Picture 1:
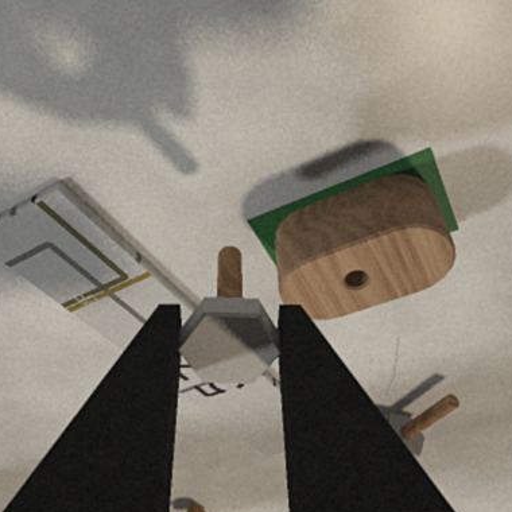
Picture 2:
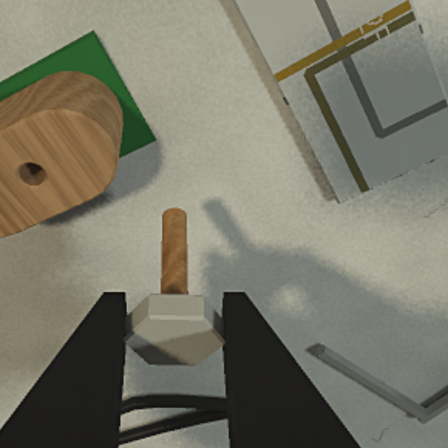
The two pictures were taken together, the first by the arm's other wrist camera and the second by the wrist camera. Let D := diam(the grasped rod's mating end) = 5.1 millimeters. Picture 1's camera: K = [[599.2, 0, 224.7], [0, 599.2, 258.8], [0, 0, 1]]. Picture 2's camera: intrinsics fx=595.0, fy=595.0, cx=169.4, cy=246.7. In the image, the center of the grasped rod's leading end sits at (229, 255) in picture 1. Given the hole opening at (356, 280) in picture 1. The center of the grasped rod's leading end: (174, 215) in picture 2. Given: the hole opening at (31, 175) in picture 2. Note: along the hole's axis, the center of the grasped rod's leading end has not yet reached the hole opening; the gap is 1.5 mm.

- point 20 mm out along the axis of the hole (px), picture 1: (371, 350)
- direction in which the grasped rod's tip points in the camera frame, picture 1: [0.01, -0.54, 0.84]
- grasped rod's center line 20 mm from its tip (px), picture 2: (174, 293)
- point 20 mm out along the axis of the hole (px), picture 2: (10, 237)
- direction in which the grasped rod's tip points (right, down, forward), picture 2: [0.01, -0.76, 0.65]
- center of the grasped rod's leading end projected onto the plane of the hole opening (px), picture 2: (174, 211)
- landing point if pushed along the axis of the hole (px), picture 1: (229, 250)

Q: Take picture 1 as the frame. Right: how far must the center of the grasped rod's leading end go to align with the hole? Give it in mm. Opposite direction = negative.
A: +26.8

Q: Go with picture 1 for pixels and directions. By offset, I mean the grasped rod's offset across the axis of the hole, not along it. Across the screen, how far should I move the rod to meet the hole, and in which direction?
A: 26.8 mm to the right

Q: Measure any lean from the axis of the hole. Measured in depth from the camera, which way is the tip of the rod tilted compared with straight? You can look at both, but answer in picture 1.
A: Away from the camera

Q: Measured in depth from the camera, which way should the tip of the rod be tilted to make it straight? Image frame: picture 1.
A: Toward the camera

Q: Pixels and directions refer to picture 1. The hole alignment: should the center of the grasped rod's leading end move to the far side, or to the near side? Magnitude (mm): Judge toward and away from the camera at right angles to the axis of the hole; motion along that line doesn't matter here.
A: 12.8 mm to the far side

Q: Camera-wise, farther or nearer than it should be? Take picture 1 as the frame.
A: Nearer

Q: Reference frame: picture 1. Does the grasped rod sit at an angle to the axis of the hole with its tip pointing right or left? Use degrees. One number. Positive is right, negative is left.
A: -1.9

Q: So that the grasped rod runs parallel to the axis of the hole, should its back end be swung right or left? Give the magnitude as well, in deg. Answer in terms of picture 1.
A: 1.9° left

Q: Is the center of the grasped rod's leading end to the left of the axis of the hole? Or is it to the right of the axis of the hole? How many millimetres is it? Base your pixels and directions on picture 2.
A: 29.6 mm right

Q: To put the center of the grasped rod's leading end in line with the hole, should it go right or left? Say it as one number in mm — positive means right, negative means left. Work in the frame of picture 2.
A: -29.6
